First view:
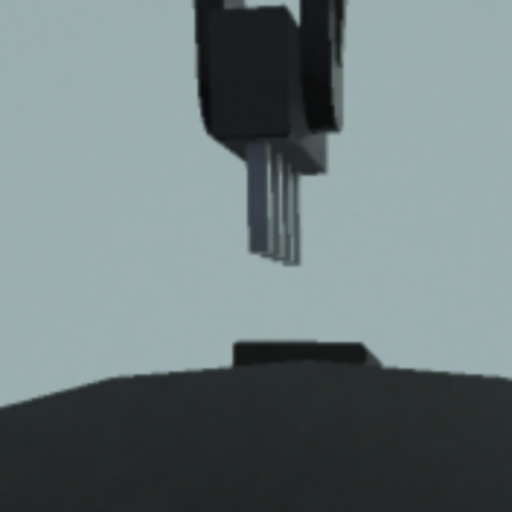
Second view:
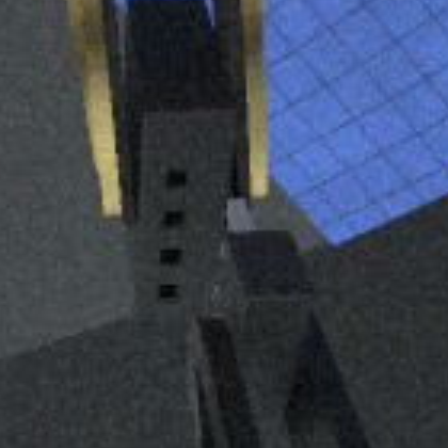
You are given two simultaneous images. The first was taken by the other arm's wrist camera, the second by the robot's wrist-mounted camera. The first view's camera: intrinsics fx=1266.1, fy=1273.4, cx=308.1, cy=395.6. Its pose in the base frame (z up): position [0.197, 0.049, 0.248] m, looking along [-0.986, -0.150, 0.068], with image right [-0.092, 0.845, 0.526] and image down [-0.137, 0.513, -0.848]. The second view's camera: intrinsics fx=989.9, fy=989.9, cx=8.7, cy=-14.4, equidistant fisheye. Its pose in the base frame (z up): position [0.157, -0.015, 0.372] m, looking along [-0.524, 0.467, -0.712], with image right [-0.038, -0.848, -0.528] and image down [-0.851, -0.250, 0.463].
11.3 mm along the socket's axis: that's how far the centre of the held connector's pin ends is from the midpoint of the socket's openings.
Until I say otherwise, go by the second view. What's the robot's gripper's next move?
Swing the held connector's tail end 3° left and 3° away from the camera, pivoting on its leading end. Turn it 2° counterclockwise, as seen from its tail end. Shift the held connector 7.2 mm left and 1.4 mm away from the camera. Then push it straight in.
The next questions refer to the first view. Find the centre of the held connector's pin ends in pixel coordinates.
(277, 259)
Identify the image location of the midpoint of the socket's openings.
(331, 352)
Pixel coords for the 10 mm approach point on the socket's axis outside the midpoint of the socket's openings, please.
(332, 273)
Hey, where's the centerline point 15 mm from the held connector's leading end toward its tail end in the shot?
(274, 138)
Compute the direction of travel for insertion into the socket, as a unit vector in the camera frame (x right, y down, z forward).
[-0.02, 1.00, -0.01]
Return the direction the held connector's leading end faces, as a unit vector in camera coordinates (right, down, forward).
[0.02, 1.00, 0.04]
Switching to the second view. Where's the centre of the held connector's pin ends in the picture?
(225, 270)
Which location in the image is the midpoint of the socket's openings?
(173, 239)
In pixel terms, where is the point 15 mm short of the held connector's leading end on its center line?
(243, 334)
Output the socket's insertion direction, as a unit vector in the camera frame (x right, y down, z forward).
[0.04, -0.42, 0.91]
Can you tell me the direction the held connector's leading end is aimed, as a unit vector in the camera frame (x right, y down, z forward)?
[0.00, -0.36, 0.93]
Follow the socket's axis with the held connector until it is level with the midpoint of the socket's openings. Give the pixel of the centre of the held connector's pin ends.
(215, 224)
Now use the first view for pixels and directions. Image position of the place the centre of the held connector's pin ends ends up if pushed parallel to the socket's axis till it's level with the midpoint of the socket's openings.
(275, 350)
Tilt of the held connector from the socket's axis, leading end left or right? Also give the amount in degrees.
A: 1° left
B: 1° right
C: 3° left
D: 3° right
D
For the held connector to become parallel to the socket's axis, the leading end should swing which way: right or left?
Left
